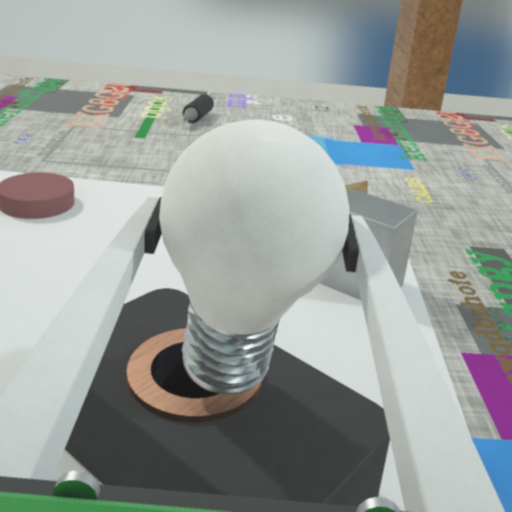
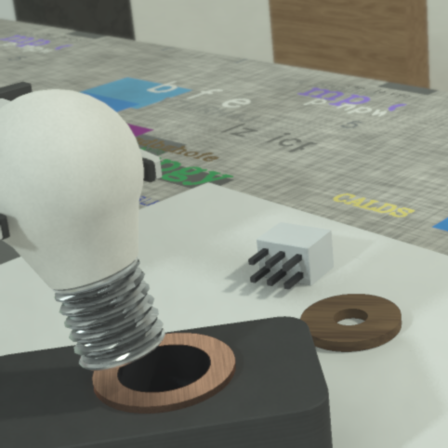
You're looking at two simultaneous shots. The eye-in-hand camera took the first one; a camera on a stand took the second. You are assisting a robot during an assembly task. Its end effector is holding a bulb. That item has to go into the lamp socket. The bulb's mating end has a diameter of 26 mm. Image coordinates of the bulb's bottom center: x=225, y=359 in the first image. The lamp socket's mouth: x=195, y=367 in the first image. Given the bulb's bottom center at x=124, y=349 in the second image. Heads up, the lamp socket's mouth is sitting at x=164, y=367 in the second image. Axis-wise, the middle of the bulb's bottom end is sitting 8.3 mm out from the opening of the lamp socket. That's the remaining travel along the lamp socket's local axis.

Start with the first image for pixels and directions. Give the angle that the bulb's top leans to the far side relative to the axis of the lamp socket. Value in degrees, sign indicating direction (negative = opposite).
-13
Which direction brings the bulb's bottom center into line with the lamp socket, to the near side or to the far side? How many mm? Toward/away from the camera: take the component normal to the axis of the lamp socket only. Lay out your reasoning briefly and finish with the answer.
The first image: bottom at x=225, y=359, lamp socket at x=195, y=367
The second image: bottom at x=124, y=349, lamp socket at x=164, y=367
Let g be the gap along the axis, d the offset away from the first image's camera, and s the offset to the right in the first image
s ≈ 8.7 mm
In the first image it looks 2.6 mm out along the axis: 0.78 g + 0.62 d - 0.02 s = 2.6
In the second image it looks 6.8 mm out along the axis: 0.87 g - 0.38 d - 0.31 s = 6.8
Solving: g = 8.3 mm, d = -6.0 mm
=> Far side, 6.0 mm
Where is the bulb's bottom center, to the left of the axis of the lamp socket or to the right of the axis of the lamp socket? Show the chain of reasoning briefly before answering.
Bottom at x=225, y=359, lamp socket at x=195, y=367
Gap along the axis ≈ 8.3 mm
Pushed straight in, it lands at x=223, y=382
Its miss has a component of 28.7 px right
Scale that way ≈ 3.31 px/mm
Offset = 28.7 / 3.31 = 8.7 mm
=> Right
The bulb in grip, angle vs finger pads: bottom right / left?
Left
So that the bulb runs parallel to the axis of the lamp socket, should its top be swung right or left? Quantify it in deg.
Left, 4°
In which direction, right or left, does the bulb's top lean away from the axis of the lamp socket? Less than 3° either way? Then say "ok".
Right
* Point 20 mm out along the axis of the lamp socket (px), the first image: x=198, y=312
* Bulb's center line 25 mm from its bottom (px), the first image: x=237, y=299
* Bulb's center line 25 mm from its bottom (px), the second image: x=94, y=271
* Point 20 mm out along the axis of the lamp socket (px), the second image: x=156, y=306
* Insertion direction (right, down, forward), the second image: [0.05, 0.94, 0.35]
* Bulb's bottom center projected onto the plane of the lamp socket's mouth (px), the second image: x=127, y=374
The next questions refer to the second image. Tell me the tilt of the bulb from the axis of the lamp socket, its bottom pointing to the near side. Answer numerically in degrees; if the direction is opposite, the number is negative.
8
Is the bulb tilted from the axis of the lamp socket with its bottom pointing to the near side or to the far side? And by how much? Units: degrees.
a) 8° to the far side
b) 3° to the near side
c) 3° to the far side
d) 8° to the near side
d
